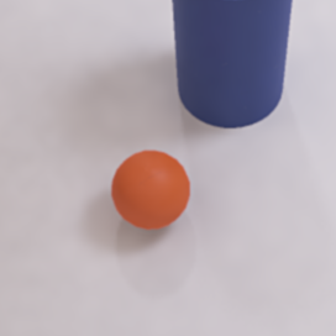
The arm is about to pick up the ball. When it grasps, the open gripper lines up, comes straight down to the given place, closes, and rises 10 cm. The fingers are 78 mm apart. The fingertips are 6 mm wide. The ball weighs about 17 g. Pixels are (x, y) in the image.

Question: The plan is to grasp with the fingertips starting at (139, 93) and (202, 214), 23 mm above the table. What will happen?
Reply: A finger catches its edge, and pushes it aside.
